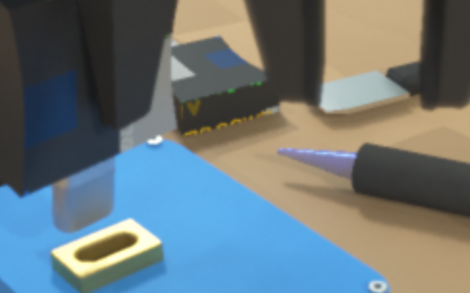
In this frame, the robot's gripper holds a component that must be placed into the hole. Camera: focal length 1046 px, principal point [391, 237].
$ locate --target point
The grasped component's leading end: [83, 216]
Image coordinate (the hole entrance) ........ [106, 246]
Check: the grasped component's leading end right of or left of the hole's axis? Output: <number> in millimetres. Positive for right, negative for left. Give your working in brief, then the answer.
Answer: Tip at [83, 216], hole at [106, 246]
Gap along the axis ≈ 9.8 mm
Pushed straight in, it lands at [88, 249]
Its miss has a component of 18.3 px left
Scale that way ≈ 4.18 px/mm
Offset = 18.3 / 4.18 = 4.4 mm
Answer: -4.4

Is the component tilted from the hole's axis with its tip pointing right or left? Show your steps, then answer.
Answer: Tip at [83, 216]
50 mm back along its center line: [82, 46]
If it were straight, that would be at [57, 21]
The difference has a component of 22.4 px right
At about 4.88 px/mm, that's 22.4 / 4.88 = 4.6 mm
Its rear end leans asin(4.6 / 50) = 5° that way, so its tip points left
Answer: Left

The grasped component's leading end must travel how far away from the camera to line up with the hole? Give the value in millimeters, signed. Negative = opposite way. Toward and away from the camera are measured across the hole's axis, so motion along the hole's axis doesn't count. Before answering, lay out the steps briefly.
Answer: Tip at [83, 216], hole at [106, 246]
Gap along the axis ≈ 9.8 mm
Pushed straight in, it lands at [88, 249]
Its miss has a component of 0.5 px toward the camera
Scale that way ≈ 2.23 px/mm
Offset = 0.5 / 2.23 = 0.2 mm
Answer: 0.2

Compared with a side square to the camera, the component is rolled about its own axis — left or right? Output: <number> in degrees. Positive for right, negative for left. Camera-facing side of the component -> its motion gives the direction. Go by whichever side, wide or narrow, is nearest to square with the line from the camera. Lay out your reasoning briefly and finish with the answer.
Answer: Across its tip, its midline runs from [57, 228] to [109, 203]
Square to the camera, that would run from [51, 216] to [115, 216]
So it's rolled about 35° right
Answer: 35

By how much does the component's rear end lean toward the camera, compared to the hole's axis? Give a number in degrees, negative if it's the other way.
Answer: 13

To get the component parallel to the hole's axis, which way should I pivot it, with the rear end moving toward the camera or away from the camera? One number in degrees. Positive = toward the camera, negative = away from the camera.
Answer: -13
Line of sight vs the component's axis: 45°
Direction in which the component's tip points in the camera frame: [-0.20, 0.70, 0.69]
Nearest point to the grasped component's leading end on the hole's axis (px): [102, 213]
